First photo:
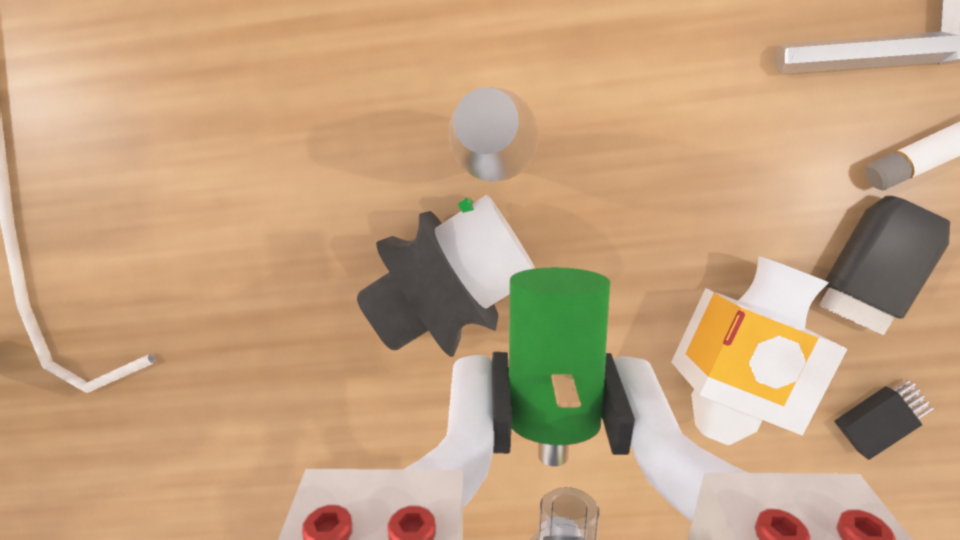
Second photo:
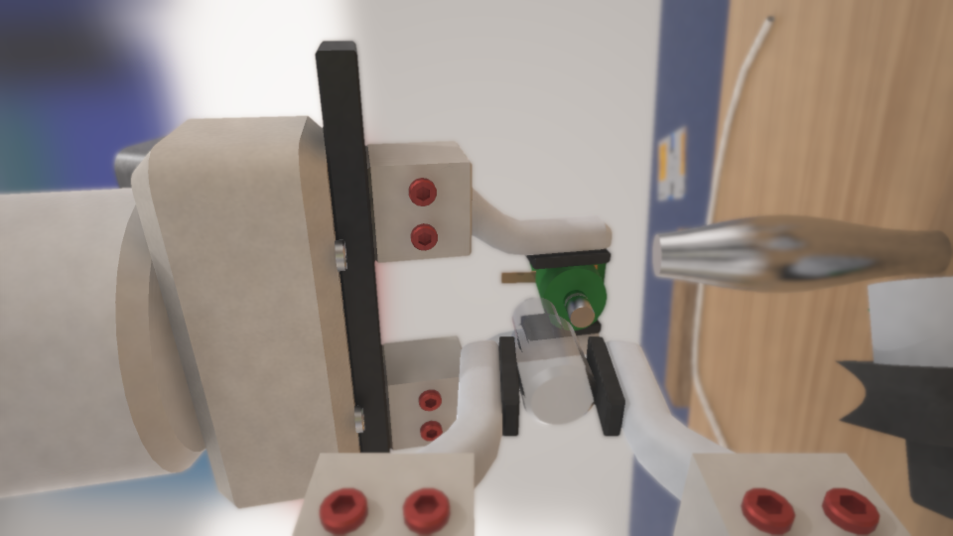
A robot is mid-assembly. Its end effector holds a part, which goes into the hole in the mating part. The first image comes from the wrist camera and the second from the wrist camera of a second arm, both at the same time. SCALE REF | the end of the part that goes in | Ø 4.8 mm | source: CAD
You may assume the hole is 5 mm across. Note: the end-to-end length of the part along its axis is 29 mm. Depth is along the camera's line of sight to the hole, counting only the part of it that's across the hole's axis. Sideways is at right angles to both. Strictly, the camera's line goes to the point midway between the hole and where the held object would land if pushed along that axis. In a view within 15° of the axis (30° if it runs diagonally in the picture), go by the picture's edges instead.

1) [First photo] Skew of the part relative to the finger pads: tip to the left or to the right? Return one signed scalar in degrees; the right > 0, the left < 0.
1
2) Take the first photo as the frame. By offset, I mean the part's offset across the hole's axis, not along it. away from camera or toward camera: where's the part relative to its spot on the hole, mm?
away from camera, 9.2 mm
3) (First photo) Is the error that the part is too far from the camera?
Yes
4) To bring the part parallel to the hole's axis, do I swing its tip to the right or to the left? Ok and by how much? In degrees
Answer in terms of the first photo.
1° left
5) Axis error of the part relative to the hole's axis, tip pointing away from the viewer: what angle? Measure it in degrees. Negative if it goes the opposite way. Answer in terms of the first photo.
-2
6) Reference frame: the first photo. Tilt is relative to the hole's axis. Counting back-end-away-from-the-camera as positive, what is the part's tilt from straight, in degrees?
2 degrees
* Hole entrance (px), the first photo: [569, 505]
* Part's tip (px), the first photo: [553, 457]
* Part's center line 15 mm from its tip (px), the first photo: [556, 371]
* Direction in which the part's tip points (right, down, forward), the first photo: [0.00, 0.96, 0.29]
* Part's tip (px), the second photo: [582, 317]
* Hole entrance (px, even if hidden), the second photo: [533, 315]
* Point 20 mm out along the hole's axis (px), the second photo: [518, 267]
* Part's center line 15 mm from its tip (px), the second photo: [566, 281]
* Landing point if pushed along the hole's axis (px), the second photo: [583, 319]
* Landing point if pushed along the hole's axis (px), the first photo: [552, 462]
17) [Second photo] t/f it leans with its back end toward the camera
false
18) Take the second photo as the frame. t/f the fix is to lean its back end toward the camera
true
